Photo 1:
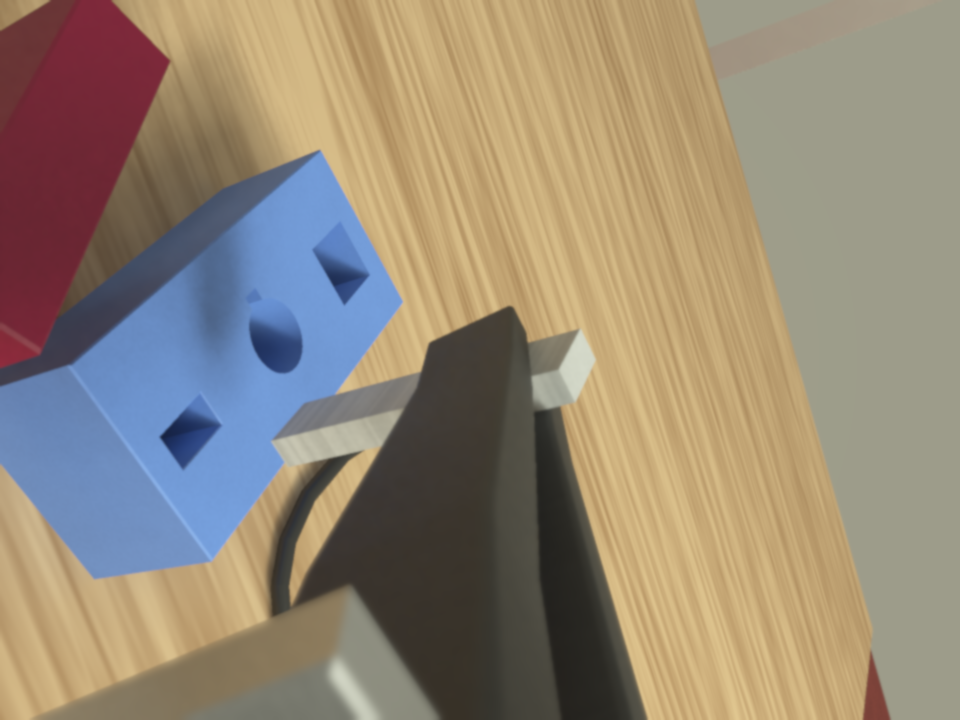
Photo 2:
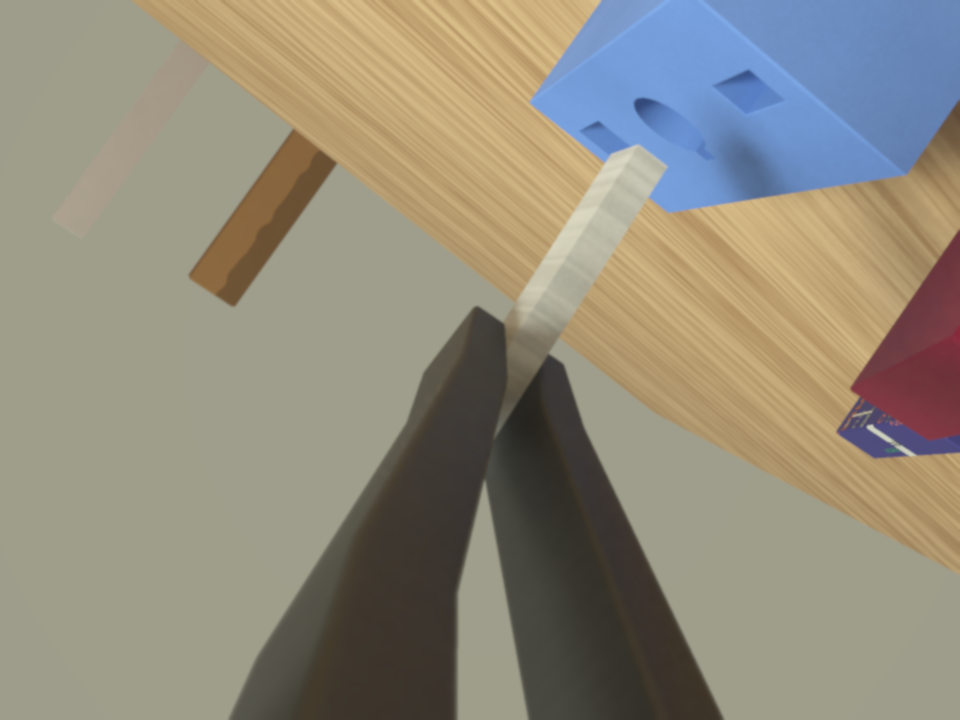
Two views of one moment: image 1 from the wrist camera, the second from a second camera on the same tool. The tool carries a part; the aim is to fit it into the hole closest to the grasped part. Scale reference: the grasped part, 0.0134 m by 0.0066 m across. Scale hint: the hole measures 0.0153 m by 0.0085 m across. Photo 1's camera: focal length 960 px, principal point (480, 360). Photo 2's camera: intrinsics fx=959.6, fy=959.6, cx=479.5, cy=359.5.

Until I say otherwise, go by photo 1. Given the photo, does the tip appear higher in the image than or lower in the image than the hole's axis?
Lower
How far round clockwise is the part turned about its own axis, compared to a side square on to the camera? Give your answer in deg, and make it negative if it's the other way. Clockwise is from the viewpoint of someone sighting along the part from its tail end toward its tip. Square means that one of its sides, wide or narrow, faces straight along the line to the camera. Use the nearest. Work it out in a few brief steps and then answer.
Across its tip, its midline runs from (287, 421) to (304, 447)
Square to the camera, that would run from (292, 418) to (299, 450)
So it's rolled about 27° anticlockwise
=> -27
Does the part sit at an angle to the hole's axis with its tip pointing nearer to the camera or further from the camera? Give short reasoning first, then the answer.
If it were straight, the part would be seen about 50° from end-on
It's seen about 47° from end-on
Its tail end leans 50 - 47 = 3° nearer to the camera, so its tip points further from the camera
=> Further
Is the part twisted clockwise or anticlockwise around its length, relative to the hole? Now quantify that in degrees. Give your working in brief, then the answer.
Across its tip, its midline runs from (287, 421) to (304, 447)
Matched to the hole, that would run from (287, 421) to (304, 446)
So it's rolled about 2° clockwise
=> 2° clockwise
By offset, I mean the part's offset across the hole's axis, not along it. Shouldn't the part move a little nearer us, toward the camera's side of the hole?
Yes
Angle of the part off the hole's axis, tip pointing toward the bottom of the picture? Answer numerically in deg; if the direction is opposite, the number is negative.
1
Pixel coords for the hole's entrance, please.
(192, 430)
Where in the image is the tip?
(296, 434)
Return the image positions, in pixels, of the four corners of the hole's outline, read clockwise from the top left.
(200, 392), (222, 424), (183, 469), (160, 436)
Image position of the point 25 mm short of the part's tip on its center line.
(392, 410)
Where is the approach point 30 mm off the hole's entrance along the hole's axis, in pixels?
(303, 403)
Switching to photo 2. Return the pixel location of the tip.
(638, 160)
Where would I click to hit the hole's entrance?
(747, 94)
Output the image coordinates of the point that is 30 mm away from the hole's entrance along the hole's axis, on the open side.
(651, 230)
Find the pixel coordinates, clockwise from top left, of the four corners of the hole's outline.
(711, 87), (749, 70), (785, 101), (745, 115)
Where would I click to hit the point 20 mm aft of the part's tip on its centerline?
(579, 252)
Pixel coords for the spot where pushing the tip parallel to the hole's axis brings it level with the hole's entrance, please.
(702, 68)
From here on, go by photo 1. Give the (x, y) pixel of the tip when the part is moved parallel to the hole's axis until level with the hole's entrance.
(223, 450)
